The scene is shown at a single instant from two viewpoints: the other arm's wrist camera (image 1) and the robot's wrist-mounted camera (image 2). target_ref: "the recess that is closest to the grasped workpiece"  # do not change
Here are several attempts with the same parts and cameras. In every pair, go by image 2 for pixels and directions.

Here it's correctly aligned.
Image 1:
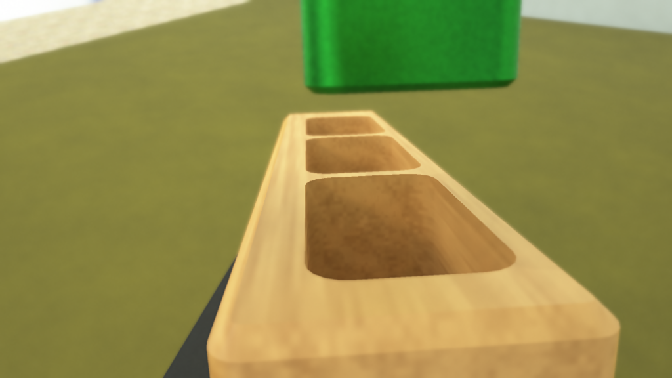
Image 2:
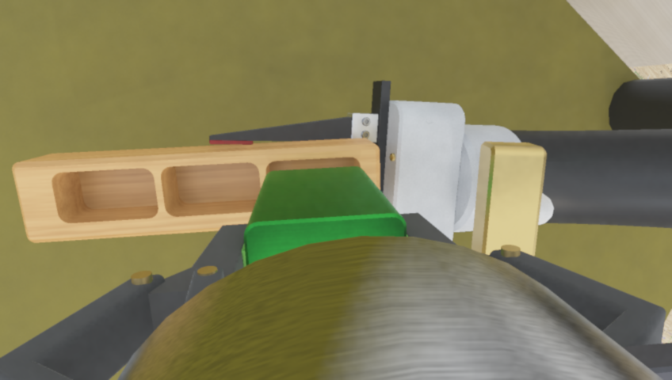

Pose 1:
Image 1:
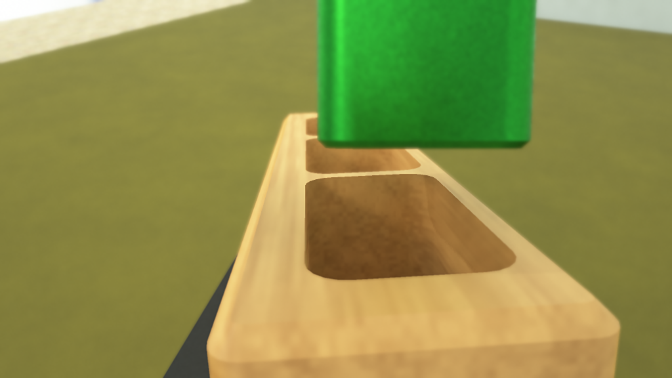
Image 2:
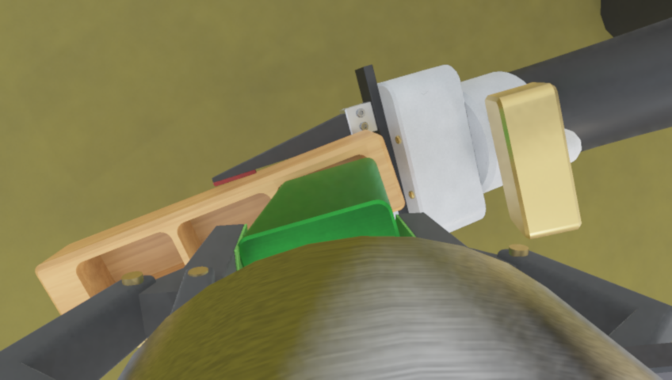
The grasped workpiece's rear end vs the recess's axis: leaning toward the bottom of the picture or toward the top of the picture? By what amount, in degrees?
1 degree down
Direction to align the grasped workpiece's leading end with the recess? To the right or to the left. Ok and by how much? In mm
0.8 mm left

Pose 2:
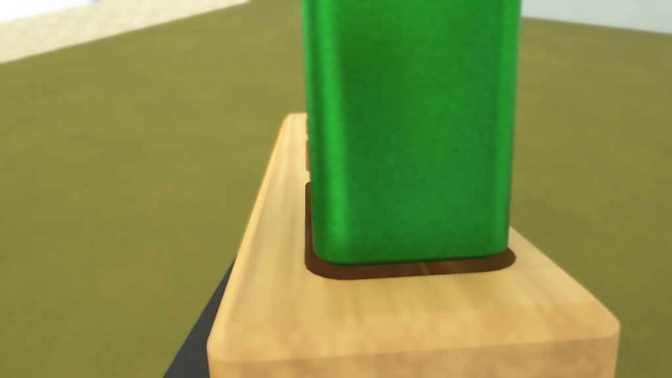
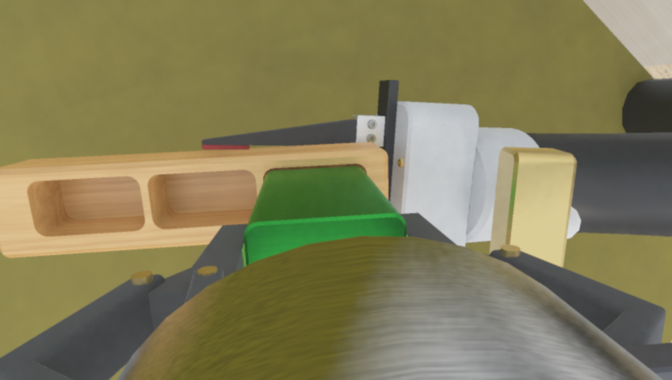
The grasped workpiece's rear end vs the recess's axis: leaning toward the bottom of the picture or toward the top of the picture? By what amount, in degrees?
0 degrees
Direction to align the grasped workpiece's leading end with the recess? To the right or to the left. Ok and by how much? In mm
0.2 mm right
